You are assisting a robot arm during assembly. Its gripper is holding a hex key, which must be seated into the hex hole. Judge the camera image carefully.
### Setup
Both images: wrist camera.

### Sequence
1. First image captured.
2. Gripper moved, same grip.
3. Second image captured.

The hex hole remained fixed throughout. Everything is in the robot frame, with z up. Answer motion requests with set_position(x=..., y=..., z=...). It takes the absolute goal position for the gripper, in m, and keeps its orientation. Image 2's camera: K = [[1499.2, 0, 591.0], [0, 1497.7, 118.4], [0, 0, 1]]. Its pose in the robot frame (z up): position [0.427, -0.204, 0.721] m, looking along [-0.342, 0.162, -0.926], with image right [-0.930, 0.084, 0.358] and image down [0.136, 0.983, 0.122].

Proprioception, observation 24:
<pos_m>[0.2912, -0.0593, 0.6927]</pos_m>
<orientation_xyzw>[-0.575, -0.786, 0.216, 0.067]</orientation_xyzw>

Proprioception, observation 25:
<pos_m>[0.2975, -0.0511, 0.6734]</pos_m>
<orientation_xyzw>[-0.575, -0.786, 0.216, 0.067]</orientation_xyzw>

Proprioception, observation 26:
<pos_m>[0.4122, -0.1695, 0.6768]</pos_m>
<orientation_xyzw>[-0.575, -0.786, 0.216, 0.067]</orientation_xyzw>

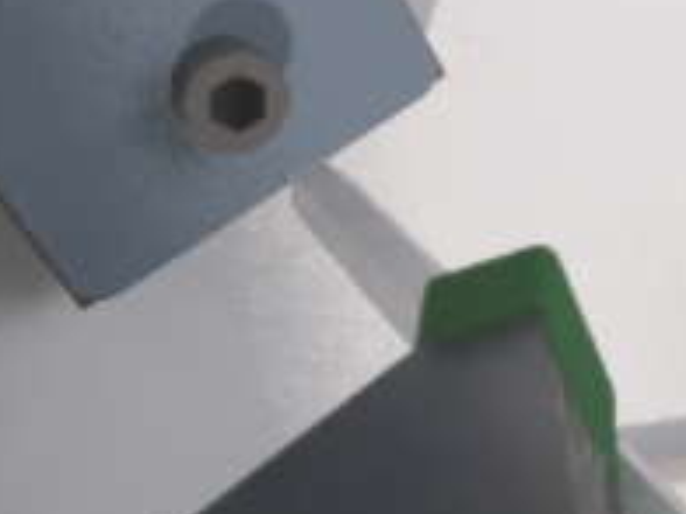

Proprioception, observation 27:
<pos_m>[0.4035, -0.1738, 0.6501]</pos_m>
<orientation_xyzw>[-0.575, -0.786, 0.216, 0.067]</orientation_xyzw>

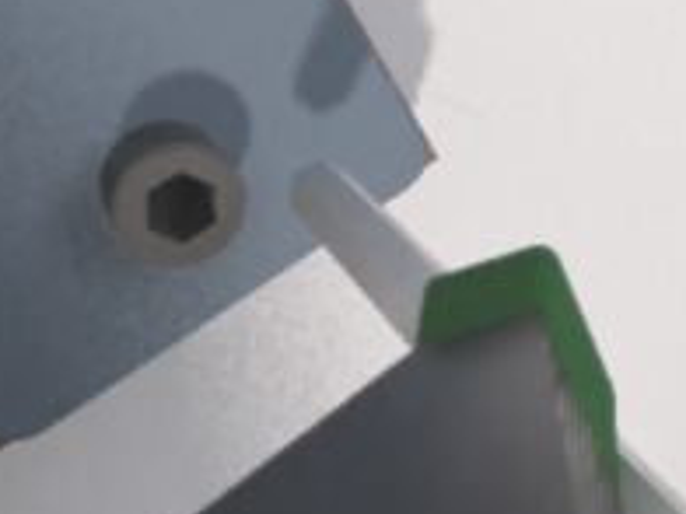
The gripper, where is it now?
[0.4035, -0.1738, 0.6501]
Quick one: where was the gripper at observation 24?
[0.2912, -0.0593, 0.6927]
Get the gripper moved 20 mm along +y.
set_position(x=0.4035, y=-0.1538, z=0.6501)
